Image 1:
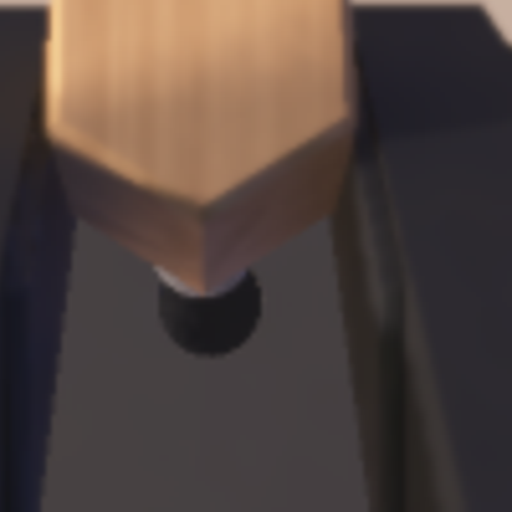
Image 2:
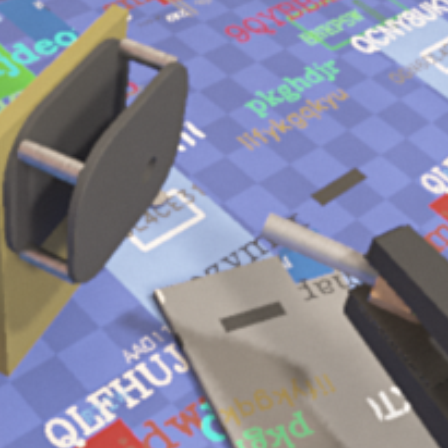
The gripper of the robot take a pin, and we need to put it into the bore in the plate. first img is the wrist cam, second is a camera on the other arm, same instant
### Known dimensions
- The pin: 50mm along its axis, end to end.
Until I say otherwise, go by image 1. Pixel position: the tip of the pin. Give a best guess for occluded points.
(203, 239)
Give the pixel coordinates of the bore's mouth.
(209, 299)
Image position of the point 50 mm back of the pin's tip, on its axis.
(201, 35)
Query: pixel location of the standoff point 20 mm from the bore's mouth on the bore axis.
(202, 259)
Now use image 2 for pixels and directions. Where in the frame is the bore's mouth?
(148, 170)
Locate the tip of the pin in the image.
(266, 224)
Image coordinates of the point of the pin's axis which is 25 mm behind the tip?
(359, 266)
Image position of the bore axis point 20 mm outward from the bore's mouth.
(220, 201)
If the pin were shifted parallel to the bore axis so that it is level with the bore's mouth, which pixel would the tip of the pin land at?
(147, 172)
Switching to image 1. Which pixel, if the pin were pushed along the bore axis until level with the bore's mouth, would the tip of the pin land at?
(215, 309)
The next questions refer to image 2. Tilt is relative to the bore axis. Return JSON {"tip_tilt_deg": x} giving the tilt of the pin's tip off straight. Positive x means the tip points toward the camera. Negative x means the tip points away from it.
{"tip_tilt_deg": 1.7}
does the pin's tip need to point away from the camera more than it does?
yes
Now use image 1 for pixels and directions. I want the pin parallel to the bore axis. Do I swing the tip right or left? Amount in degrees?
Right, 1.5°
